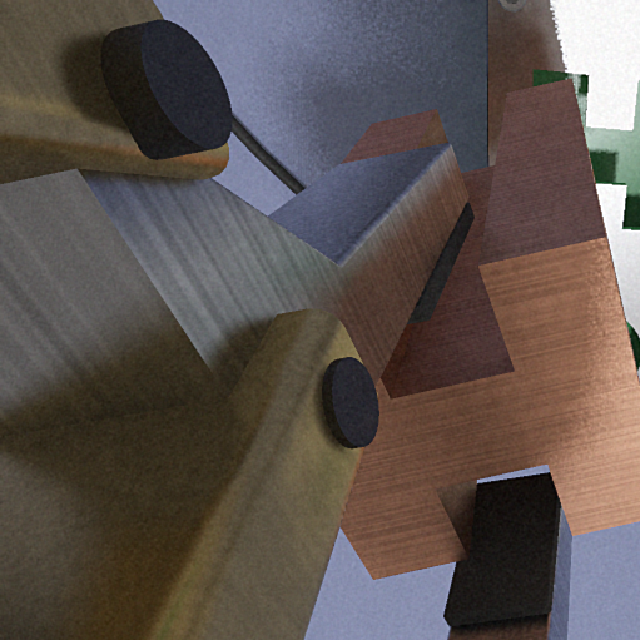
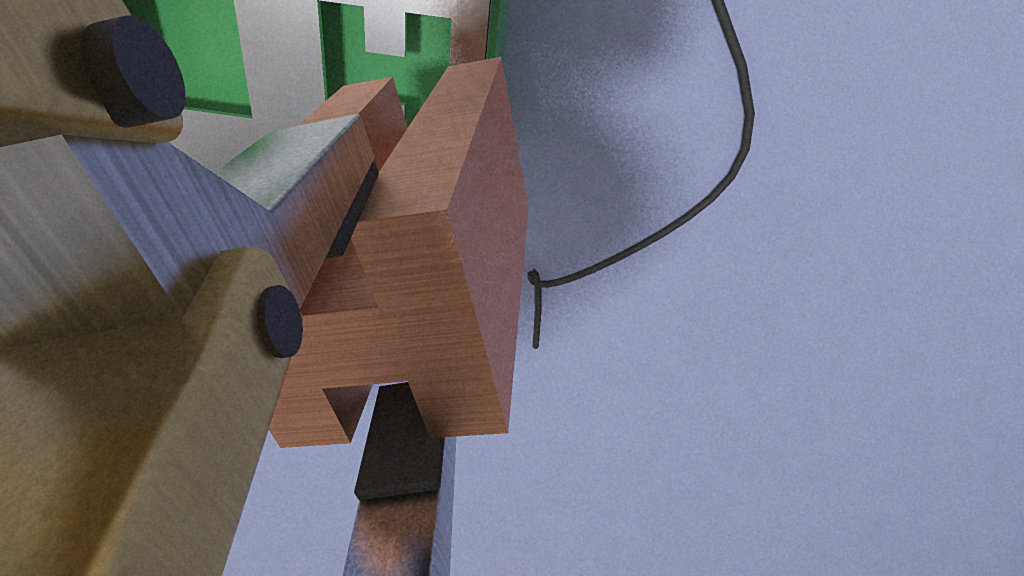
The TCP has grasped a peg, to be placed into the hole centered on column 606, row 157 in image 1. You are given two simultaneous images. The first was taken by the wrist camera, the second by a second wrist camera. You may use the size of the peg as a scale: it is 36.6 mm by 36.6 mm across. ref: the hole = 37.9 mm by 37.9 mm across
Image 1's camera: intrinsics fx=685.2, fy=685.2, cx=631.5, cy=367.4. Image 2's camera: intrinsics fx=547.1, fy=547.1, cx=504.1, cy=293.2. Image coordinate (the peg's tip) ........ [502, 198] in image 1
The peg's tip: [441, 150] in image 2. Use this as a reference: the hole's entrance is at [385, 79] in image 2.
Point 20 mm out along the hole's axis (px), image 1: [614, 183]
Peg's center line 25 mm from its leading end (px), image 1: [495, 251]
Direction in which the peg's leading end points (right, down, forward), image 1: [-0.11, -0.55, 0.83]
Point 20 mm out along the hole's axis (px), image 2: [366, 98]
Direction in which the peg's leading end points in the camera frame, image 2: [0.08, -0.58, 0.81]
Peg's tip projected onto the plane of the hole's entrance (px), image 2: [464, 99]
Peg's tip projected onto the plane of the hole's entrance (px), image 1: [509, 138]
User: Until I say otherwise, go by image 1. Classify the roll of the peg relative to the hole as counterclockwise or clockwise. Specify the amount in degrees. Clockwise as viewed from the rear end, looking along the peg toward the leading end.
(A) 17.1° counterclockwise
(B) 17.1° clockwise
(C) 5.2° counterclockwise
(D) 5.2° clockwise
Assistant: A
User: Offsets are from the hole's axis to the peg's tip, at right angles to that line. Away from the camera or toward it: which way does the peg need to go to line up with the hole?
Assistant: away
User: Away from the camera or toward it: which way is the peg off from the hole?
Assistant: toward
